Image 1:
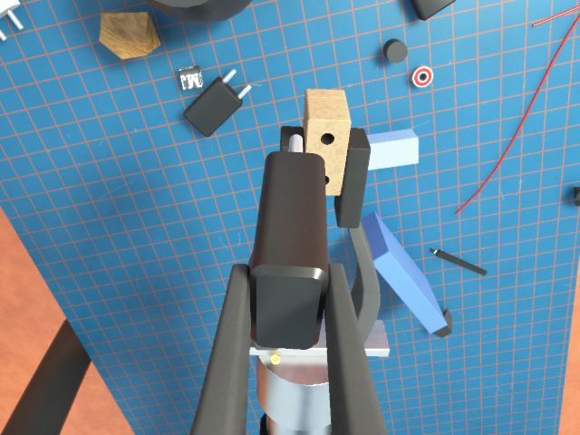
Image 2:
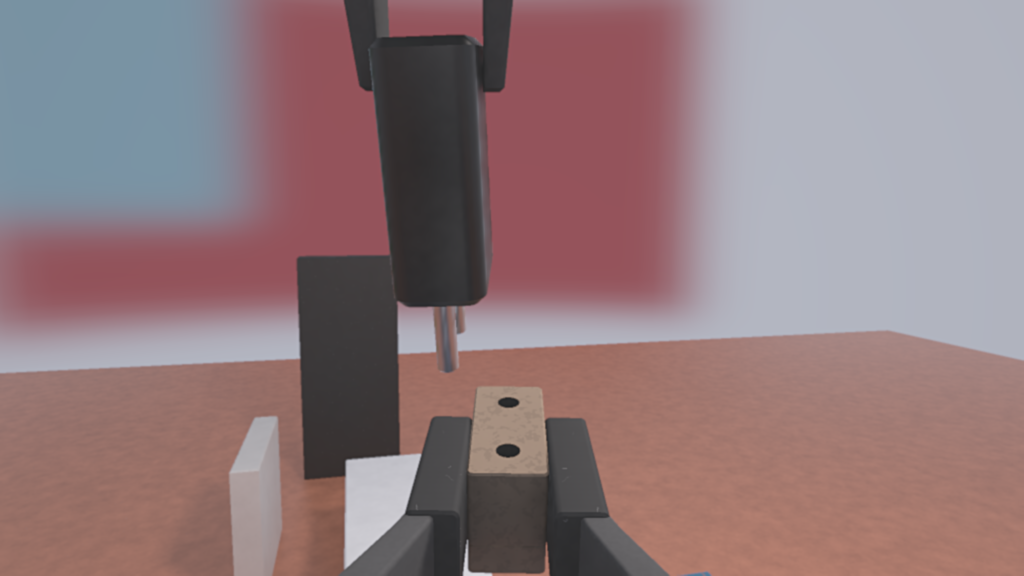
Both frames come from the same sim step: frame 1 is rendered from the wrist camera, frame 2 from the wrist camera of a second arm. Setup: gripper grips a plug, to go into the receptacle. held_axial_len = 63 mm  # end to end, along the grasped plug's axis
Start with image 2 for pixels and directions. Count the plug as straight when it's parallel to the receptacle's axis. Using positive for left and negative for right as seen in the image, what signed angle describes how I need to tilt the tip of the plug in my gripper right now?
3°
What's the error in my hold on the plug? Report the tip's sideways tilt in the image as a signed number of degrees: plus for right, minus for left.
3°
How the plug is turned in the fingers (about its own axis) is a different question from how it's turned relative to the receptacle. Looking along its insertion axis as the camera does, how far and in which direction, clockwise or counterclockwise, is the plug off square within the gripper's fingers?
It's 3° clockwise off square in the fingers.
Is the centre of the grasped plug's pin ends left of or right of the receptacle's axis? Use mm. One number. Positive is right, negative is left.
-12
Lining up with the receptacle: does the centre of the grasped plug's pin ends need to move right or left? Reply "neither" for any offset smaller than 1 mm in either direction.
right
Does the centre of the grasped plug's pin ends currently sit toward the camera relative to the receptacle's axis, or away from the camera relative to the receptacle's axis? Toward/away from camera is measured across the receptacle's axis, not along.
away
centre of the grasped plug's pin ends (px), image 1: [294, 162]
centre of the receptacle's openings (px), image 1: [325, 160]
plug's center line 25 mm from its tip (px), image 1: [292, 210]
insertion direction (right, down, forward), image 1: [-0.01, -0.67, 0.74]
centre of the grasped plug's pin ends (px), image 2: [453, 349]
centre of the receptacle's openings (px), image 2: [508, 424]
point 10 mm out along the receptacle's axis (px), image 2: [508, 383]
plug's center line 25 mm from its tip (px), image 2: [445, 238]
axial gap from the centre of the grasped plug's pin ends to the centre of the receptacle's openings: 14 mm
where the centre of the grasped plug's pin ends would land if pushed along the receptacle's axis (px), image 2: [454, 404]
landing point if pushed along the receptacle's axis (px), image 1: [293, 141]
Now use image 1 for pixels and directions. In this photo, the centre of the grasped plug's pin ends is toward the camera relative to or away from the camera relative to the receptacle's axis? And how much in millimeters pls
10 mm toward
